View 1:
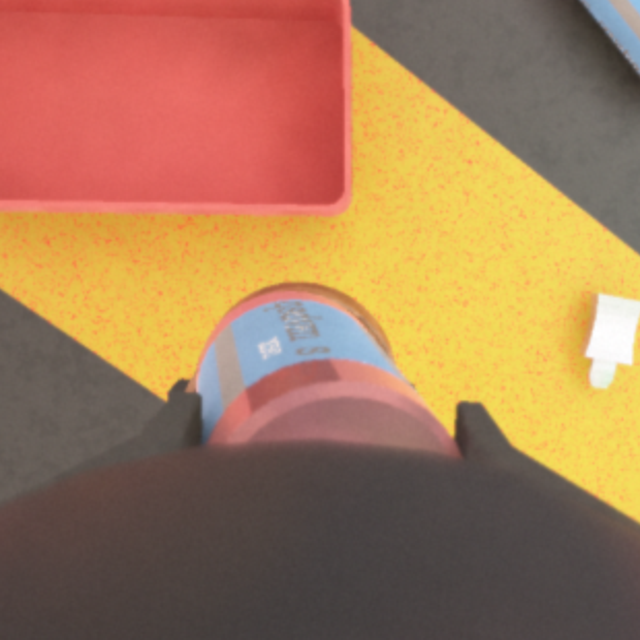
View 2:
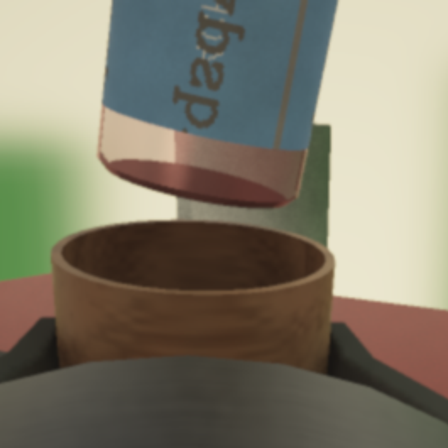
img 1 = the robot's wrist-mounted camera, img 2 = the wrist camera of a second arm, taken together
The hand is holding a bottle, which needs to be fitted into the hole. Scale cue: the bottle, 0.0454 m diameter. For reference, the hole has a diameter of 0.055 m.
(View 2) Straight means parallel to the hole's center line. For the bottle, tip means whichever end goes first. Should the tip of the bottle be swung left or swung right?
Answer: It should be swung right.

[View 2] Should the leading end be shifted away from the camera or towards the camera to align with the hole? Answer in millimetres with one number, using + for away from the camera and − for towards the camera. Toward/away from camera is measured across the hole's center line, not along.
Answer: -18.1

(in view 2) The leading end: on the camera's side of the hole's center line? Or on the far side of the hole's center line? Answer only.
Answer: far side
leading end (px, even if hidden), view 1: [290, 380]
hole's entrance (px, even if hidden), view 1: [291, 435]
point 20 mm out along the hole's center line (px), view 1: [287, 461]
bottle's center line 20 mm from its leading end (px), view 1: [298, 403]
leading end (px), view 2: [198, 182]
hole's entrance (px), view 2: [196, 251]
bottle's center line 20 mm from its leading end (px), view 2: [212, 90]
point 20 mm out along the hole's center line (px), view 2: [196, 153]
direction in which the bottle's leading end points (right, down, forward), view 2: [-0.21, 0.89, 0.41]
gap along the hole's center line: 11.0 mm
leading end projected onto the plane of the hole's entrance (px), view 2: [198, 230]
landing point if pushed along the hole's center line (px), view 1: [292, 369]

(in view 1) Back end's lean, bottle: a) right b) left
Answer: a

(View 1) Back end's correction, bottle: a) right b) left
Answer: b
